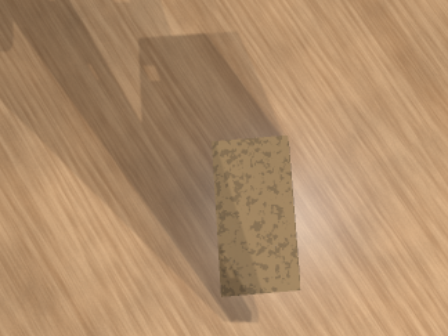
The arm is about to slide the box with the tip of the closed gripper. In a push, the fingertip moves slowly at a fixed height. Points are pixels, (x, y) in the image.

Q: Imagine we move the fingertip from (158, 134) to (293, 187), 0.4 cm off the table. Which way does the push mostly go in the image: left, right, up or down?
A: right

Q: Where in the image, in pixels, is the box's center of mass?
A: (258, 214)

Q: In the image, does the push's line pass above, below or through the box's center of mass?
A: Above it

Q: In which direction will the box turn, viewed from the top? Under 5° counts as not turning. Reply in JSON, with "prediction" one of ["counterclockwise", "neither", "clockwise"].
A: {"prediction": "clockwise"}
